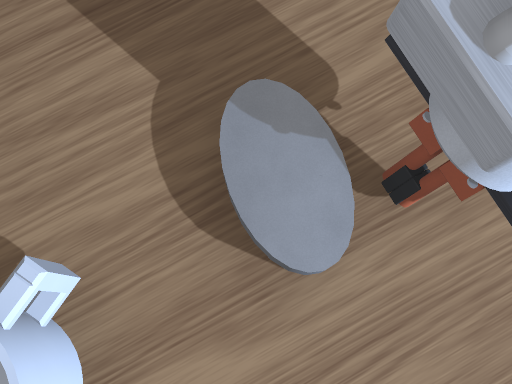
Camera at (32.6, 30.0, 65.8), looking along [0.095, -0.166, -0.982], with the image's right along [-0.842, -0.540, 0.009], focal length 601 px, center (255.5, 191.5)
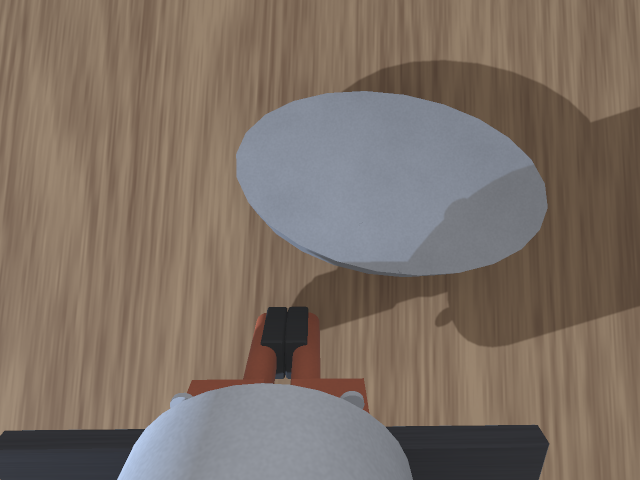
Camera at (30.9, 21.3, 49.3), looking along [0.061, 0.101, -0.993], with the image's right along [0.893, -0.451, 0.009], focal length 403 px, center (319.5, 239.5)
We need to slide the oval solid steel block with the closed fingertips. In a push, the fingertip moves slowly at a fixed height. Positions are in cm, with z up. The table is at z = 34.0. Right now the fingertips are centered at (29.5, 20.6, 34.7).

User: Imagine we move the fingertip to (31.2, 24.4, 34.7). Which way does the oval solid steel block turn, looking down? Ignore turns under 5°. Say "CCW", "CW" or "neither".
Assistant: CW

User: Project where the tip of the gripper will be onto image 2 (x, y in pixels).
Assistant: (286, 207)

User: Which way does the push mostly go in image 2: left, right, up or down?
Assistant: up
